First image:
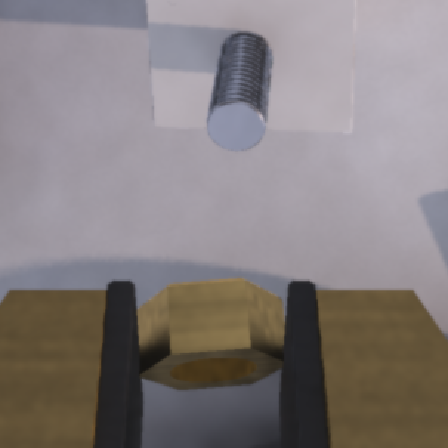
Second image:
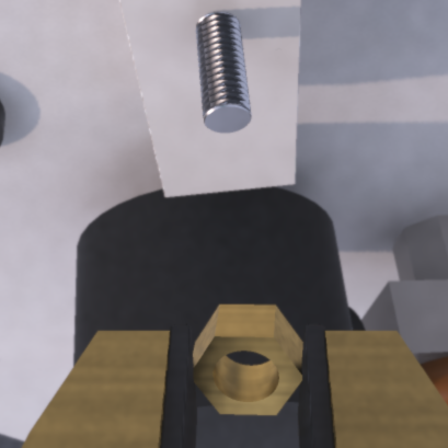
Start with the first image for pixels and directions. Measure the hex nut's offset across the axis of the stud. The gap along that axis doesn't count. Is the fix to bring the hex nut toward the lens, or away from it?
Away from the lens, 1.5 mm.
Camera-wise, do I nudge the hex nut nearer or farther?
farther
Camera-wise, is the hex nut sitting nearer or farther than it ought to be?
nearer
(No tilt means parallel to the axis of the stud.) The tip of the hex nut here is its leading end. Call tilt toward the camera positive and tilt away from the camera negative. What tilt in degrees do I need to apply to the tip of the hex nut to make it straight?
-29.2°
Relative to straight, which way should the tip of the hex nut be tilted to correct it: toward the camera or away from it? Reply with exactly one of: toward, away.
away
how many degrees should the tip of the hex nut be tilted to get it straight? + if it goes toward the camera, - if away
-29.2°
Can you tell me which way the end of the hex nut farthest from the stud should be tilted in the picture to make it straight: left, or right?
Left
